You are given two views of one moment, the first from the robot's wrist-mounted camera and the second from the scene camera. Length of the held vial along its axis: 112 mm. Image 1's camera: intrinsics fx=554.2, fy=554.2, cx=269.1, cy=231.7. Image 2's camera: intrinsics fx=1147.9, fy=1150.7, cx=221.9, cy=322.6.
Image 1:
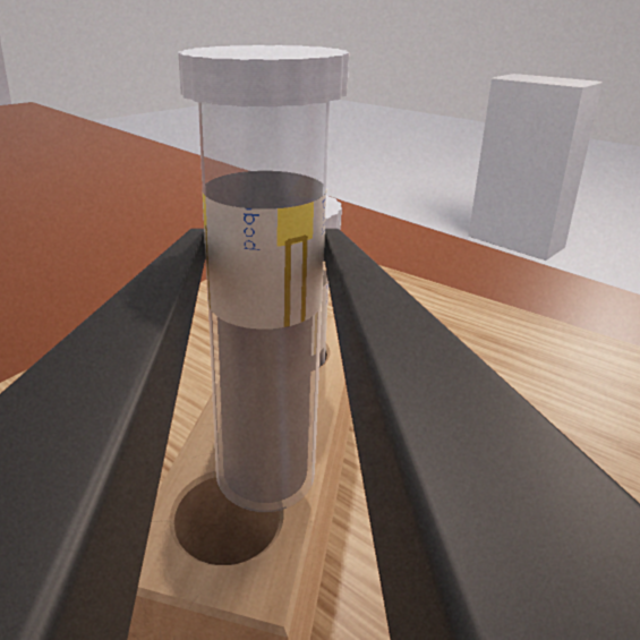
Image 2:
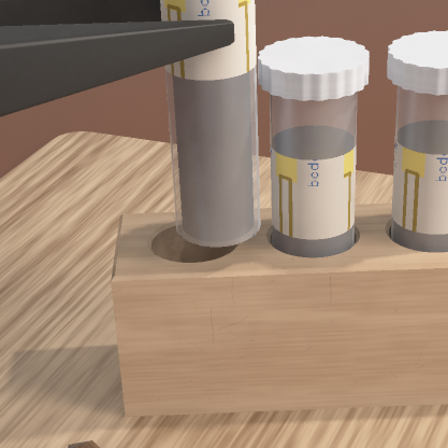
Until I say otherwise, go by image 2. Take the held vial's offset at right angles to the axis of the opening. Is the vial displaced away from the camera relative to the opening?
No

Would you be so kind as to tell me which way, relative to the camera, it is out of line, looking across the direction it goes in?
Toward the camera

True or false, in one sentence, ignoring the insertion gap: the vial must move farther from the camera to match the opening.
True, it must move farther from the camera.

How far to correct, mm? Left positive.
8 mm

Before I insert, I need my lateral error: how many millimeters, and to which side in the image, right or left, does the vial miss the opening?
8 mm, right
